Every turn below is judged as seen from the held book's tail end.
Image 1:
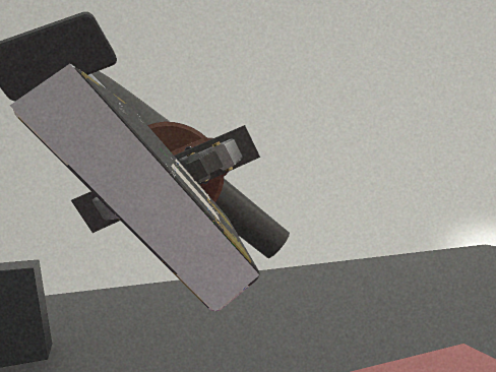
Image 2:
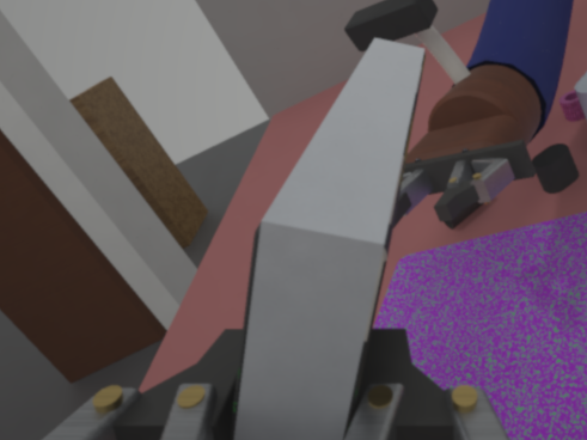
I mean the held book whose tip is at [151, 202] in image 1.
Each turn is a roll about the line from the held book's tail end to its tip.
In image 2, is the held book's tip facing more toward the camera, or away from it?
Away

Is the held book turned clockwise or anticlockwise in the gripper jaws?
Clockwise
